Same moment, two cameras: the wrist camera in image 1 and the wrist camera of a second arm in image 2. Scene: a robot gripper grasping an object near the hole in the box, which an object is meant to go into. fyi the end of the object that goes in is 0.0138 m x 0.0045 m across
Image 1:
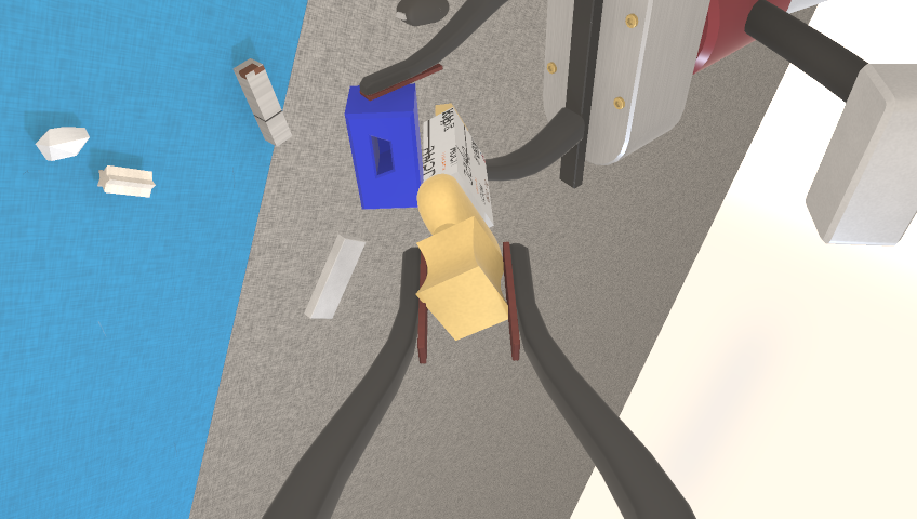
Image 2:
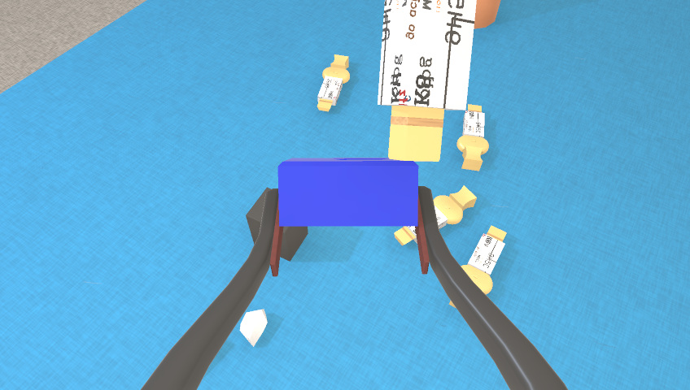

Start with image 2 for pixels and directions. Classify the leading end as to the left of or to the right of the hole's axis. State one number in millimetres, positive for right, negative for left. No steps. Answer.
15.0
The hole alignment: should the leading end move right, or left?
left
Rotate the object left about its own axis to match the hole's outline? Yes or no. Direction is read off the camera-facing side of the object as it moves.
yes
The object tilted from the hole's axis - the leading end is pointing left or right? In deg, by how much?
left, 4°
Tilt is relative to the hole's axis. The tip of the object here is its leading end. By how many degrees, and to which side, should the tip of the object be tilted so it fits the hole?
4° to the right
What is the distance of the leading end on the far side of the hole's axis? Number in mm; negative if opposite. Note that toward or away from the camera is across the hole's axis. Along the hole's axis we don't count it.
-22.0
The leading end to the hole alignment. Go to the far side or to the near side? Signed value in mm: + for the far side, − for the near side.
22.0
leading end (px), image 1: x=453, y=119
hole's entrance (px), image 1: x=382, y=157
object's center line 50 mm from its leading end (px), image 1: x=460, y=219
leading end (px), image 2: x=417, y=160
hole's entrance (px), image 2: x=360, y=159
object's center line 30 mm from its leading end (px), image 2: x=428, y=31
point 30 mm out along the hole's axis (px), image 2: x=360, y=53
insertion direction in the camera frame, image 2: [0.01, 0.99, 0.13]
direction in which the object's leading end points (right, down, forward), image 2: [-0.06, 0.99, 0.15]
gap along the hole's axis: 0.8 mm
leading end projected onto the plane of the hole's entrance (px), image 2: x=417, y=163
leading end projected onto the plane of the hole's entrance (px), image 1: x=453, y=117
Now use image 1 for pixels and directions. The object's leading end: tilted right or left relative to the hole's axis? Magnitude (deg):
left, 1°
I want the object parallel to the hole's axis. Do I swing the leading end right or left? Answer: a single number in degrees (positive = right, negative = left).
1
